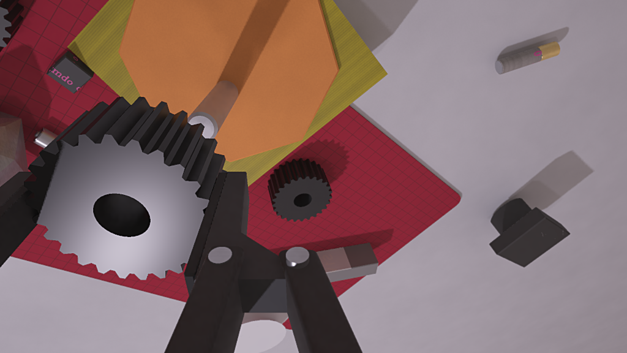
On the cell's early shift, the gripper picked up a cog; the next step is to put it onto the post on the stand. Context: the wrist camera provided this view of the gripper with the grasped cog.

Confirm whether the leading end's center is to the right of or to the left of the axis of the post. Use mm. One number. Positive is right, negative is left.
-2.6

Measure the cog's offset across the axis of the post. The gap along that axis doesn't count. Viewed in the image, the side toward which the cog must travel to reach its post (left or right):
Right

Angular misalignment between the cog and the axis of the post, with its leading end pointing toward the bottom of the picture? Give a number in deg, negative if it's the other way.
-7.9

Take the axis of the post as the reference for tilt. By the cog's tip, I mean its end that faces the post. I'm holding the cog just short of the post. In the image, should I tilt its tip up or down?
Down

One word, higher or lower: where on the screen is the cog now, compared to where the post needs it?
higher

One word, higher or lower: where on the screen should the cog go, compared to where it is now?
lower
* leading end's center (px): (150, 170)
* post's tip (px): (201, 128)
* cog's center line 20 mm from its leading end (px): (125, 211)
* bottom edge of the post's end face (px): (202, 140)
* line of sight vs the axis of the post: 23.1 deg
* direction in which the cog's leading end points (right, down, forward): [0.00, -0.56, 0.83]
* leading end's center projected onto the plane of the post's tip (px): (193, 117)
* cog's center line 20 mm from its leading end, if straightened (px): (123, 202)
